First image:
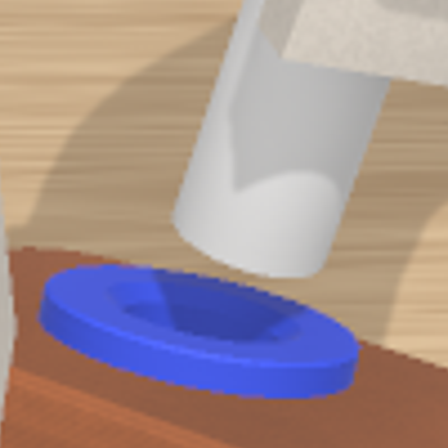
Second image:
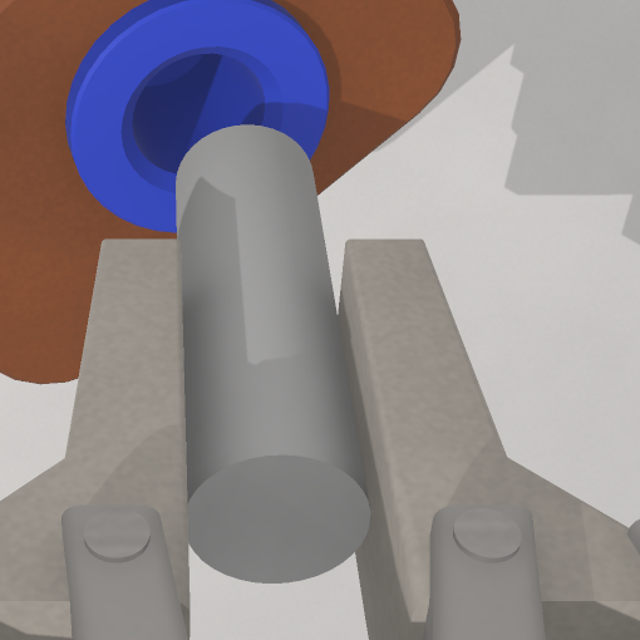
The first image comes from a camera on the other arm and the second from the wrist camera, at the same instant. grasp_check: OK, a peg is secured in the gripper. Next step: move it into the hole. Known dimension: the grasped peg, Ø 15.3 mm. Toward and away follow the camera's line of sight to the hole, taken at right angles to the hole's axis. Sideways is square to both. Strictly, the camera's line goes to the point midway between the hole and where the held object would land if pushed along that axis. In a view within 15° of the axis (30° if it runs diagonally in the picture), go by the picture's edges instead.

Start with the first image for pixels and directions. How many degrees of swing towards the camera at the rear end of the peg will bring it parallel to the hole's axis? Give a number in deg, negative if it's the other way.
-12

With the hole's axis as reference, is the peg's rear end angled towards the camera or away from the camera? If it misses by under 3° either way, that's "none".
Towards

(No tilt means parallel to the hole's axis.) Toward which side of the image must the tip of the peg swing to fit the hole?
Right

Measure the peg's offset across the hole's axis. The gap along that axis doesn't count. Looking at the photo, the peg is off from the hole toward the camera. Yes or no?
No
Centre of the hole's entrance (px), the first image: (204, 311)
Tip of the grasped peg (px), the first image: (249, 237)
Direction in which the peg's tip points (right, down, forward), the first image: [-0.32, 0.88, 0.36]
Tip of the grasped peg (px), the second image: (244, 184)
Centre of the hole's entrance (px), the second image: (203, 122)
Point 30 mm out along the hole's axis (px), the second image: (286, 277)
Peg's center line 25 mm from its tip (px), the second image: (258, 327)
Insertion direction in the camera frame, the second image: [-0.24, -0.58, 0.78]
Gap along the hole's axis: 7 mm
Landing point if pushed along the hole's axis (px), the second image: (227, 152)
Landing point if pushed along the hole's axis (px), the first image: (234, 306)

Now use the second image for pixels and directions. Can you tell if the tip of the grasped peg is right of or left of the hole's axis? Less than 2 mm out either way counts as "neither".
neither

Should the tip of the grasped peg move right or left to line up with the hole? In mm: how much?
1 mm left
